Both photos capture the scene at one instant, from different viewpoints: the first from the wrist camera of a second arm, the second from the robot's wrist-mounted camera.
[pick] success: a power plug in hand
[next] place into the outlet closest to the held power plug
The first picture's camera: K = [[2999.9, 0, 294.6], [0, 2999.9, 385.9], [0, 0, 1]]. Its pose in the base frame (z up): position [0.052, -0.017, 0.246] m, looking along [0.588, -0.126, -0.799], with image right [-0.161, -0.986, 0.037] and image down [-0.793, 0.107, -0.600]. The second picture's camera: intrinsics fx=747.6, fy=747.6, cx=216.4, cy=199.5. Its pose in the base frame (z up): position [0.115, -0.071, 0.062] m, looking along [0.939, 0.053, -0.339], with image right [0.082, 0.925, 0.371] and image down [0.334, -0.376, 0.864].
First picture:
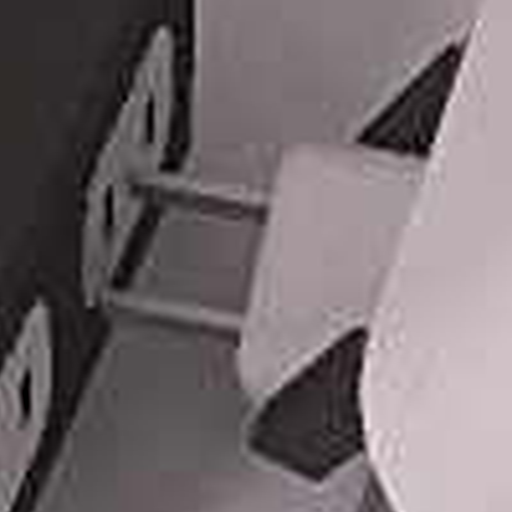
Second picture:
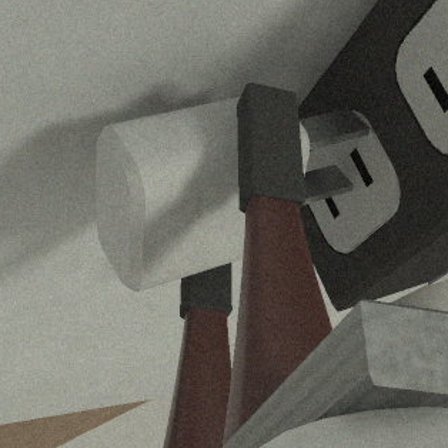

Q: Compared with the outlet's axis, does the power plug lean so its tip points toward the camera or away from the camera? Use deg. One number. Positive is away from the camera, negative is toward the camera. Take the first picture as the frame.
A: -1
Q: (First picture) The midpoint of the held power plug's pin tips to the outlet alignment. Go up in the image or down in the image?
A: Up
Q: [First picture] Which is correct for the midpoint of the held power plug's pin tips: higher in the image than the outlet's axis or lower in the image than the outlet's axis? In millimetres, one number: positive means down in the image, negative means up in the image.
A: 7.6
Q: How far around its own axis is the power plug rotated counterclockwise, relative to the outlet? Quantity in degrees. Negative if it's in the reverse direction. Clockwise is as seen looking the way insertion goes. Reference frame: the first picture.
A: 23
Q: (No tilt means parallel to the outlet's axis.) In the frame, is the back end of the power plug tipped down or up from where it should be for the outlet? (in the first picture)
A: up
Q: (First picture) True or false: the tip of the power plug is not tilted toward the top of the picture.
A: True
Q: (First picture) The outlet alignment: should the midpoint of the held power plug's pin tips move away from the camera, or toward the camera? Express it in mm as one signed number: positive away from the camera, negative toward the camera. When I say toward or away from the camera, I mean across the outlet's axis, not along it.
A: 1.6
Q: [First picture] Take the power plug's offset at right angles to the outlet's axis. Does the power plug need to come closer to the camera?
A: No.
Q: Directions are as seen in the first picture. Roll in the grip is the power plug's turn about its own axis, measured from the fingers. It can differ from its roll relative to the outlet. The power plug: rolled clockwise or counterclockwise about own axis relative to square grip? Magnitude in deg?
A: Counterclockwise, 16°
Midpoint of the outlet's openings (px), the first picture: (130,166)
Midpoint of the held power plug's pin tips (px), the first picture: (113,242)
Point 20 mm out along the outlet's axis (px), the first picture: (323,216)
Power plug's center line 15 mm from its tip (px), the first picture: (261,270)
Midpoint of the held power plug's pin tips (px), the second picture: (352,149)
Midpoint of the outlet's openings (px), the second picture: (344,184)
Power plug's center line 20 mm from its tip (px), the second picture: (257,175)
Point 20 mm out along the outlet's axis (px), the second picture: (254,205)
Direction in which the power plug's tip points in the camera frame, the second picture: [0.88, -0.24, 0.42]
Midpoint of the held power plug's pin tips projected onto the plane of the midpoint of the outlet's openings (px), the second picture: (354,149)
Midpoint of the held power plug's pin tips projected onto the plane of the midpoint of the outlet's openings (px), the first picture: (107,241)
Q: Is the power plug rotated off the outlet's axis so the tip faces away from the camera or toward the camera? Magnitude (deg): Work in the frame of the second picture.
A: Toward, 3°
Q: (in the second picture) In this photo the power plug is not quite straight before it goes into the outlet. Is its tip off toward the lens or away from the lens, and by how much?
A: Toward the lens, 3°
